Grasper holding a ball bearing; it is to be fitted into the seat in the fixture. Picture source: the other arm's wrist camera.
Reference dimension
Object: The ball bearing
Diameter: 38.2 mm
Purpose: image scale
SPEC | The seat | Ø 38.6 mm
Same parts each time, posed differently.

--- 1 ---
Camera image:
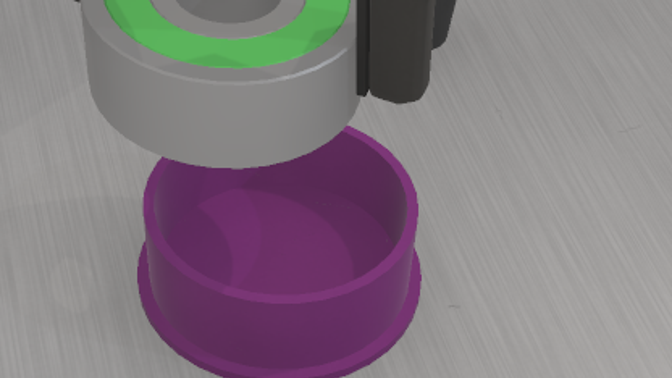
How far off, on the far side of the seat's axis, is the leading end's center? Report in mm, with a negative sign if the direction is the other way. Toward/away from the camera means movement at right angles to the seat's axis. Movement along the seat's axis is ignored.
3.6
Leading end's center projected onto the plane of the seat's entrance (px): [229, 184]

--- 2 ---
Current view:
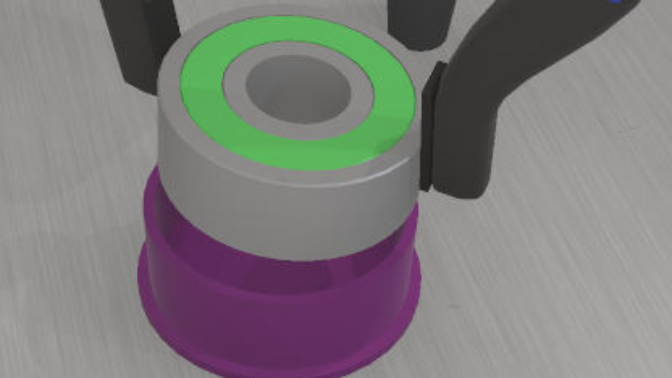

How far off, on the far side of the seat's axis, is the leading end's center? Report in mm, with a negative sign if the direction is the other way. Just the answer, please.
-2.1
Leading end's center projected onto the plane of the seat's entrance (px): [289, 211]

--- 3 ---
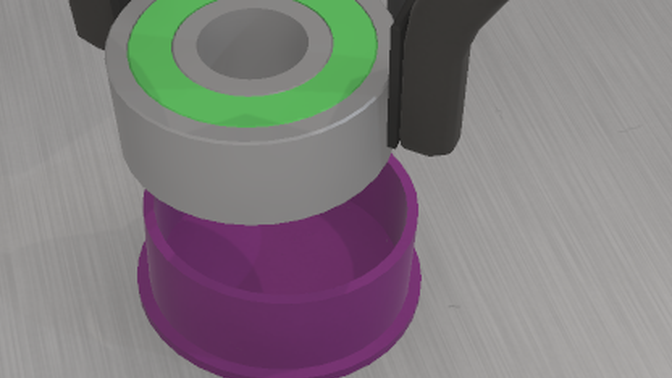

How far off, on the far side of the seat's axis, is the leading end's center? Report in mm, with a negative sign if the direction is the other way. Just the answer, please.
-4.2
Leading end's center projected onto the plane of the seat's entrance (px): [258, 220]

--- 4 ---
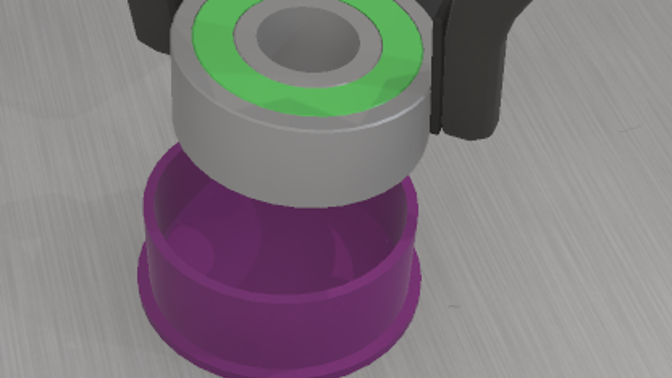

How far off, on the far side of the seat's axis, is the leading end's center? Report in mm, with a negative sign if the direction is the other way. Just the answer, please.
6.8
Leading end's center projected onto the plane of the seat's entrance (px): [299, 171]
